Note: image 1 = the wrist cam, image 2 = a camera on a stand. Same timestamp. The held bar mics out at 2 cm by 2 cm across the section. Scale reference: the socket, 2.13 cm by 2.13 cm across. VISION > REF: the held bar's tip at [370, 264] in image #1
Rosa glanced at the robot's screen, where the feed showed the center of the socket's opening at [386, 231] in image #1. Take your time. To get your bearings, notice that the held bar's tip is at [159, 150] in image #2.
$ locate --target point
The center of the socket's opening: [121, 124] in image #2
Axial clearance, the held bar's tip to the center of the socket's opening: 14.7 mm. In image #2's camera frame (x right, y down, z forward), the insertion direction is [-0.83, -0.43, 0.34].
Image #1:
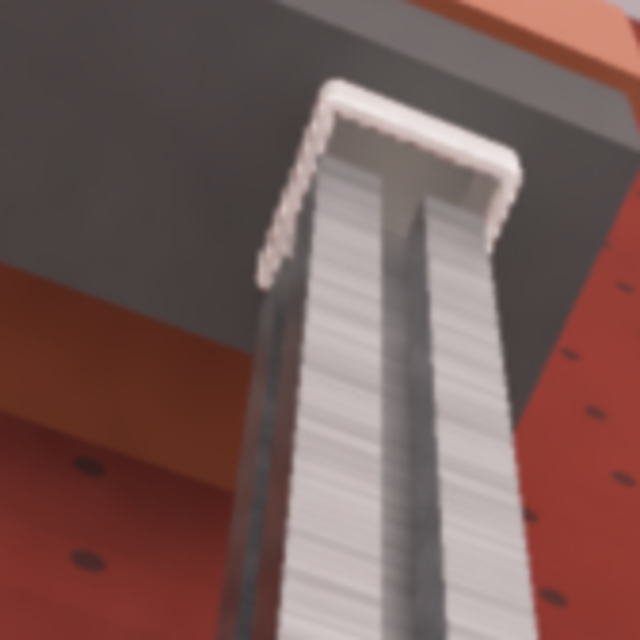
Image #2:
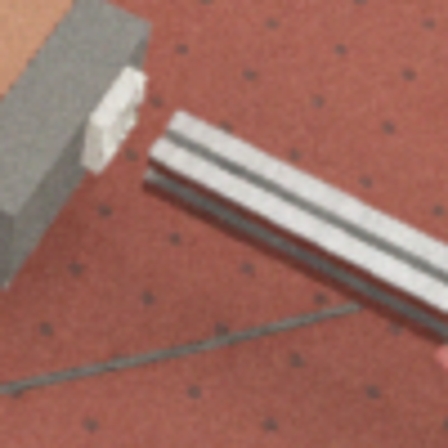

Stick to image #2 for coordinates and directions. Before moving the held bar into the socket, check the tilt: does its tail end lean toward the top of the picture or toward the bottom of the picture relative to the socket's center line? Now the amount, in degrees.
0°
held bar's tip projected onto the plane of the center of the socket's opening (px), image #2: [118, 128]
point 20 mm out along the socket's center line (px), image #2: [177, 153]
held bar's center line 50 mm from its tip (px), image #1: [367, 464]
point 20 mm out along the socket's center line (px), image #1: [387, 294]
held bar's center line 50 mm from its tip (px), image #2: [303, 225]
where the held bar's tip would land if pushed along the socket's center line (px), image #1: [371, 219]
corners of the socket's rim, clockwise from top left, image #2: [141, 82], [133, 121], [102, 166], [109, 128]
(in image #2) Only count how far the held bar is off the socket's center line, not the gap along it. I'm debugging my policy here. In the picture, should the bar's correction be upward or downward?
Upward
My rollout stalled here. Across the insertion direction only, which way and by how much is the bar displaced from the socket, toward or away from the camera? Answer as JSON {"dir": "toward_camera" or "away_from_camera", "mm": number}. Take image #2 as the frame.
{"dir": "toward_camera", "mm": 1.8}
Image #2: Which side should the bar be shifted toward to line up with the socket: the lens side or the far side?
the far side
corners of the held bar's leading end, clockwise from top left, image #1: [320, 151], [484, 217], [417, 369], [260, 310]
